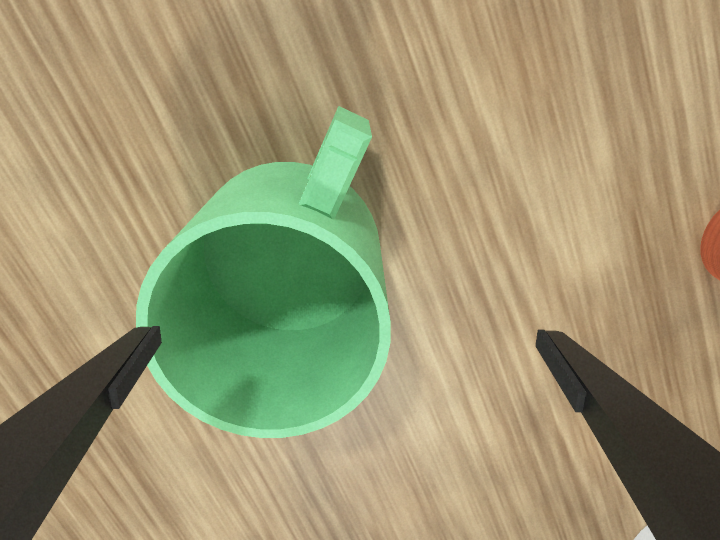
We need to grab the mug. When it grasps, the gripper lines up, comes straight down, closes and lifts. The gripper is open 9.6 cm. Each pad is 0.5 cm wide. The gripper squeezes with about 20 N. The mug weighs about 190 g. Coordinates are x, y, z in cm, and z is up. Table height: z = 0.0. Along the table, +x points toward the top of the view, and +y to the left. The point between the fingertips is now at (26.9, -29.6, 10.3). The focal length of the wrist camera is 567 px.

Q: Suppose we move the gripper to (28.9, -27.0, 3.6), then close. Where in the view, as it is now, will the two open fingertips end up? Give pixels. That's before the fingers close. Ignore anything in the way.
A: (139, 195) and (412, 199)

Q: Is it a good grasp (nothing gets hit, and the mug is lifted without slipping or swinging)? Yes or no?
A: Yes

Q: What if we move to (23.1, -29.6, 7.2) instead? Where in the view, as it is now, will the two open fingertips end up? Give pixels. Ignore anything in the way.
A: (205, 394) and (495, 396)
